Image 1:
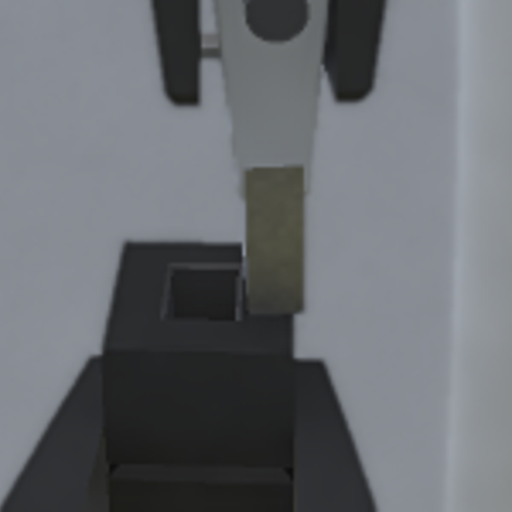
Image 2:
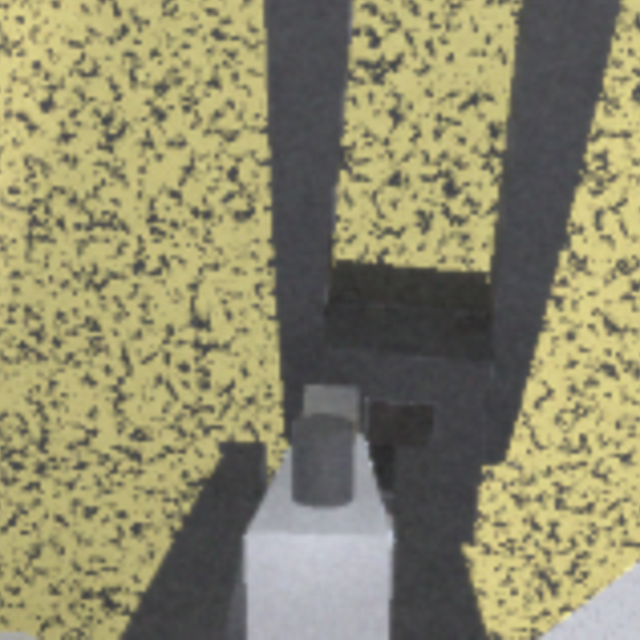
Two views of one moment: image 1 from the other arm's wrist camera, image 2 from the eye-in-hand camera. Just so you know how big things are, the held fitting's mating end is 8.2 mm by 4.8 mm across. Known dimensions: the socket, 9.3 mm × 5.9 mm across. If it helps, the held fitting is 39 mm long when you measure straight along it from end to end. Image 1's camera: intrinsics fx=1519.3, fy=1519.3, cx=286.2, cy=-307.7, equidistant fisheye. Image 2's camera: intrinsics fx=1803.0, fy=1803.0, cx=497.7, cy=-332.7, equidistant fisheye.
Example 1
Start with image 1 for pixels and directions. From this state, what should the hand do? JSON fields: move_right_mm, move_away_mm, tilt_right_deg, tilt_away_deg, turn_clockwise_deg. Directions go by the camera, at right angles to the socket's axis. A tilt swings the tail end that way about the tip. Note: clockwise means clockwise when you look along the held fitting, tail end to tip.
{"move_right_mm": -6.1, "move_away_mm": 2.7, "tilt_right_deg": 1, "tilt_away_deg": 2, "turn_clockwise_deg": 4}
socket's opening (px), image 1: (202, 290)
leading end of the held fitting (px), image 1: (274, 290)
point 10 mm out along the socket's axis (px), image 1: (201, 189)
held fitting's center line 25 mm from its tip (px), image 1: (268, 23)
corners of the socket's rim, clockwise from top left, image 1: (172, 264), (238, 265), (235, 317), (165, 316)
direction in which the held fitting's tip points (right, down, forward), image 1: [0.02, 0.99, 0.17]
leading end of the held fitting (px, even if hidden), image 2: (332, 426)
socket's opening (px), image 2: (398, 450)
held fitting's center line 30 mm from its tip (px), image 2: (322, 565)
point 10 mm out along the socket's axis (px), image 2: (396, 496)
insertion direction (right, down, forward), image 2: [-0.04, 0.01, 1.00]
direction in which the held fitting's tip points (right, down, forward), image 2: [-0.06, 0.05, 1.00]
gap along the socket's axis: 2 mm
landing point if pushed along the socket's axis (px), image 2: (332, 419)
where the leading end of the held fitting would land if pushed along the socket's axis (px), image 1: (274, 305)
